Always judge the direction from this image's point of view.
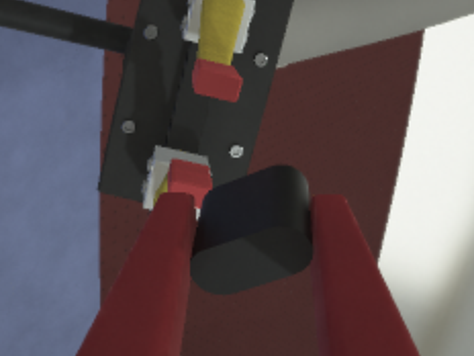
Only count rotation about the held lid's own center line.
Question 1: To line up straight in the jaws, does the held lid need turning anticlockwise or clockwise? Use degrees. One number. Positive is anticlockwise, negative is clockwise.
-26

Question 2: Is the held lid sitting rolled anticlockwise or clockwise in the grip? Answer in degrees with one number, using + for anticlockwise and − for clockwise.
26
